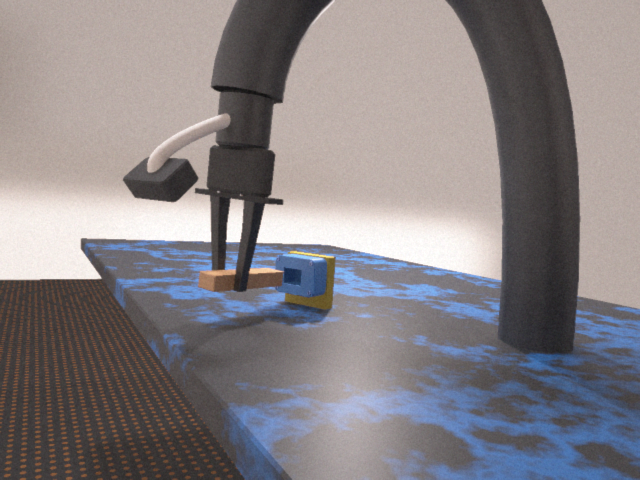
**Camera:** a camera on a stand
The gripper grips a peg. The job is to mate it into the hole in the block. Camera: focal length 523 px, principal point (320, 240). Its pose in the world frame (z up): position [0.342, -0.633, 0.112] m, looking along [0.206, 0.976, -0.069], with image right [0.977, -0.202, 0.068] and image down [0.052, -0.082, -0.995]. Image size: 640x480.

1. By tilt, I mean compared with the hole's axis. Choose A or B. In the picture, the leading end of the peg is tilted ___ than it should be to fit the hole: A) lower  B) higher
A

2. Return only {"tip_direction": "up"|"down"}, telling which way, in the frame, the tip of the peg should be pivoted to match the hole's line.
{"tip_direction": "up"}

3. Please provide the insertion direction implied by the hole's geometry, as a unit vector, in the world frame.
[0.73, 0.68, 0.00]

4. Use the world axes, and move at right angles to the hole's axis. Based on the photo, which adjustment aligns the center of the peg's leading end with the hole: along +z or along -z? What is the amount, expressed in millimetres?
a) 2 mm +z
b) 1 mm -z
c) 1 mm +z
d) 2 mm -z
d

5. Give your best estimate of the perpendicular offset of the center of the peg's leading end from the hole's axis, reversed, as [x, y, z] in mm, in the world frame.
[-0.3, 0.3, -2.4]

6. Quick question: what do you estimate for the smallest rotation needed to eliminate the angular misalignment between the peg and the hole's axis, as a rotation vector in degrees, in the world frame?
[1, -1, 2]

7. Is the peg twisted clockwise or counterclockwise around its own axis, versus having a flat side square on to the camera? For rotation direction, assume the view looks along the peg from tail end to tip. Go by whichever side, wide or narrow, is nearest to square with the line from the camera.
clockwise

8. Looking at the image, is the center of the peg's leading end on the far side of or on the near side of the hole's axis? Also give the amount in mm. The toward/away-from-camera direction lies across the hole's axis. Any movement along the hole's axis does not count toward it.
near side, 1 mm

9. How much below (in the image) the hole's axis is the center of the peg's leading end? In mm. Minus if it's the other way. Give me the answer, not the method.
-2
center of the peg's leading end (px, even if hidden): (275, 276)
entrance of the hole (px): (292, 276)
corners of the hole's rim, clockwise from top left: (284, 267), (301, 270), (300, 286), (283, 282)
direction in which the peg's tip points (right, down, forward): [0.60, 0.01, 0.80]
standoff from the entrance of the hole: 34 mm
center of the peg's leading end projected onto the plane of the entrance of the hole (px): (292, 274)
